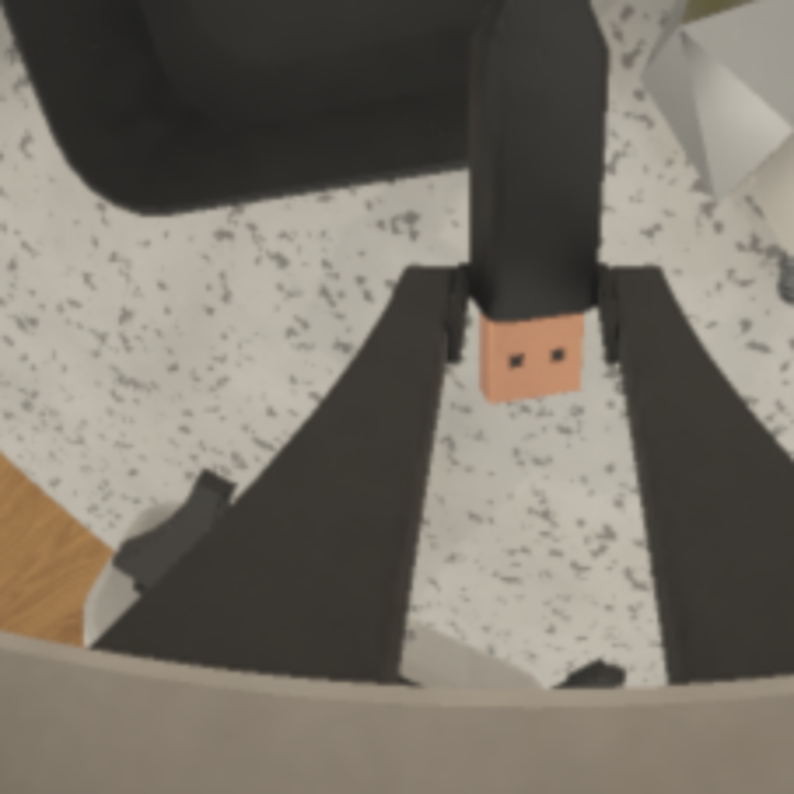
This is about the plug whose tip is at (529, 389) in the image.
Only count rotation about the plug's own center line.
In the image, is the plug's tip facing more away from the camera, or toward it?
Away

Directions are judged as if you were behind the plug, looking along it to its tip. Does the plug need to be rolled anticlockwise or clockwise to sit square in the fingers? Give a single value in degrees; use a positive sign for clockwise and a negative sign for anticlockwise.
+19
